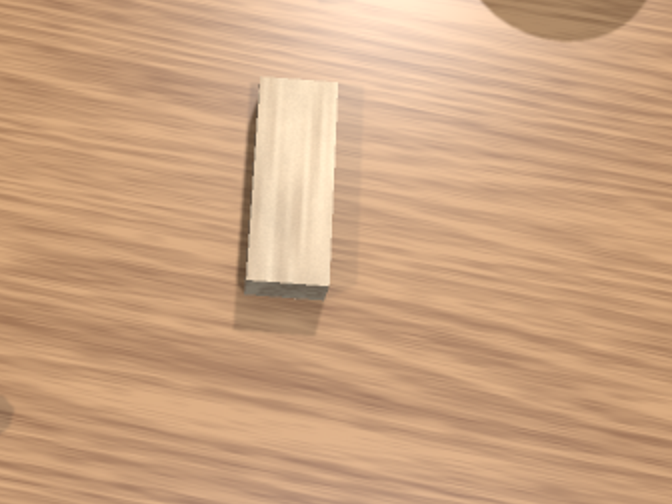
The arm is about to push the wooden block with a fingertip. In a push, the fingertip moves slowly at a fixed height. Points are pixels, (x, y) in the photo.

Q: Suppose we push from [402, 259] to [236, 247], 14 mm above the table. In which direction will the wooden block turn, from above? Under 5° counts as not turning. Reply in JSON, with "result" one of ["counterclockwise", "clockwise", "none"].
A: {"result": "clockwise"}

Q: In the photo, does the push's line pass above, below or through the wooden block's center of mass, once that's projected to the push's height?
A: Below it

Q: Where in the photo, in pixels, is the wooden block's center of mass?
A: [291, 186]

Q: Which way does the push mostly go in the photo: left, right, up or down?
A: left
